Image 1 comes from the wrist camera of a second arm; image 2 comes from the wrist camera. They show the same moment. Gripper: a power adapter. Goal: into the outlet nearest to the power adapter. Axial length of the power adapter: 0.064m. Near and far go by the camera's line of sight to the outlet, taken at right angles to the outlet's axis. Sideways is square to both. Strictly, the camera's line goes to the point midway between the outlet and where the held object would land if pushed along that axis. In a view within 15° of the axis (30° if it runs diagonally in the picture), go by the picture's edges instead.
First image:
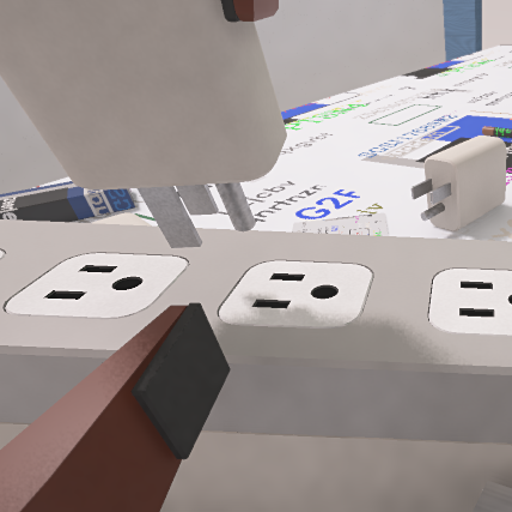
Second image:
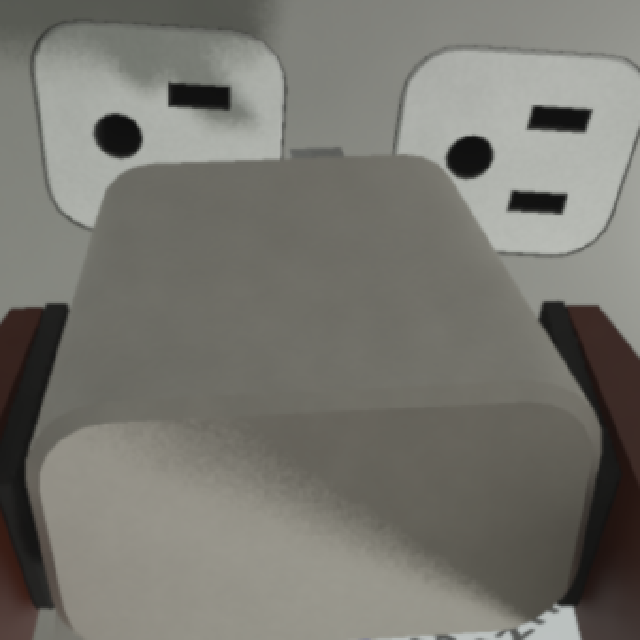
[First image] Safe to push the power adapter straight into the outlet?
Not yet. Swing the power adapter's tail end 7.6° right and 7.9° to the far side, pivoting on its leading end. Turn it 4.0° clockwise, as seen from its tail end. Shift the power adapter 14.3 mm right and 6.5 mm to the near side. Then guide it straight in.

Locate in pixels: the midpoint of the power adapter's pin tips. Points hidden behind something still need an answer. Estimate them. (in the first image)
(219, 228)

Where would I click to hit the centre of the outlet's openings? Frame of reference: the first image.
(300, 290)

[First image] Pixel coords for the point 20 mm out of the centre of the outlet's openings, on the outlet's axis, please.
(285, 211)

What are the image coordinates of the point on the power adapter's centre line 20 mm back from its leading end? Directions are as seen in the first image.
(177, 139)

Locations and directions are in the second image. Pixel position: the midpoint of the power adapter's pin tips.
(274, 204)

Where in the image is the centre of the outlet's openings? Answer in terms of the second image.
(161, 138)

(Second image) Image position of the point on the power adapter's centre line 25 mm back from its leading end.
(286, 291)

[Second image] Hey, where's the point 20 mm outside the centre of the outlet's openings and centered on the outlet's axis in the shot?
(143, 217)

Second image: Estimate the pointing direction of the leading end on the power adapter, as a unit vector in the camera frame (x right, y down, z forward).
[-0.08, -0.55, 0.83]

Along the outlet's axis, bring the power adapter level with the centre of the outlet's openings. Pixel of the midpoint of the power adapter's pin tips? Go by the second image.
(276, 145)

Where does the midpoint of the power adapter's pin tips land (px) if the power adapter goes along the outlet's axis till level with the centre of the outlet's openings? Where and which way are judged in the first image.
(236, 287)
